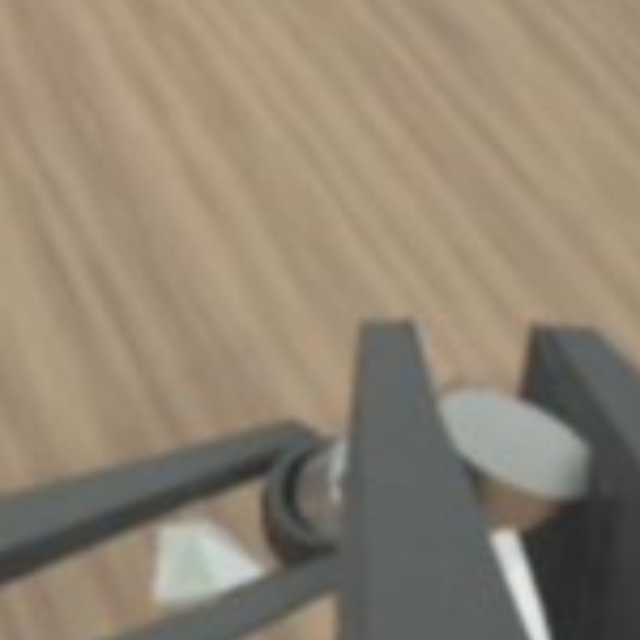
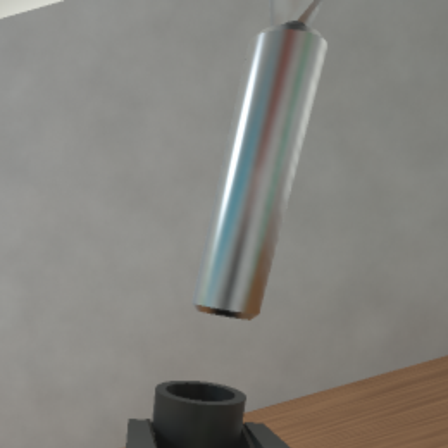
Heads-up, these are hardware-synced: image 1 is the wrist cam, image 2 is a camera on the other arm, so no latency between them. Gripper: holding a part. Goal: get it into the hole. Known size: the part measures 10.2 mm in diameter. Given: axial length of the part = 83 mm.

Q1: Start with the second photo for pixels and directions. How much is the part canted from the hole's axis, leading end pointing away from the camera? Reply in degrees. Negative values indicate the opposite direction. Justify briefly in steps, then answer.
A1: If it were straight, the part would be seen about 83° from end-on
It's seen about 87° from end-on
Its rear end leans 87 - 83 = 4° away from the camera, so its leading end points towards the camera
So: -4
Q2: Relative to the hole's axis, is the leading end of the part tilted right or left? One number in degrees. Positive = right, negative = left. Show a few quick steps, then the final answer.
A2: Leading end at (223, 315)
30 mm back along its center line: (274, 99)
If it were straight, that would be at (252, 94)
The difference has a component of 23.0 px right
At about 7.67 px/mm, that's 23.0 / 7.67 = 3.0 mm
Its rear end leans asin(3.0 / 30) = 6° that way, so its leading end points left
So: -6
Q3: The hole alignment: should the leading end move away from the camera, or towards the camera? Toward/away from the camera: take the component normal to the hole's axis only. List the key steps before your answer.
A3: Leading end at (223, 315), hole at (200, 391)
Gap along the axis ≈ 12.2 mm
Pushed straight in, it lands at (213, 391)
Its miss has a component of 1.7 px away from the camera
Scale that way ≈ 1.57 px/mm
Offset = 1.7 / 1.57 = 1.1 mm
So: Towards
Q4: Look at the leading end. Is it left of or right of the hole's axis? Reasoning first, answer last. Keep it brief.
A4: Leading end at (223, 315), hole at (200, 391)
Gap along the axis ≈ 12.2 mm
Pushed straight in, it lands at (213, 391)
Its miss has a component of 13.1 px right
Scale that way ≈ 6.44 px/mm
Offset = 13.1 / 6.44 = 2.0 mm
So: Right
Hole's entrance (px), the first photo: (323, 490)
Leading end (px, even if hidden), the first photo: (337, 492)
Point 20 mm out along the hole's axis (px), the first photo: (328, 467)
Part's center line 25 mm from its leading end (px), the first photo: (368, 484)
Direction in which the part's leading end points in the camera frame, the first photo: [0.03, 0.17, 0.99]
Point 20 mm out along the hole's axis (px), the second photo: (216, 262)
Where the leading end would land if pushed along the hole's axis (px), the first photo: (334, 504)
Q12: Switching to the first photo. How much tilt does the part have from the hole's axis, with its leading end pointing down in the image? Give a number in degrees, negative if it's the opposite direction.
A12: -5
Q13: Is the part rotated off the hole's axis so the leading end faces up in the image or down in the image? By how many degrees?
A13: 5° up
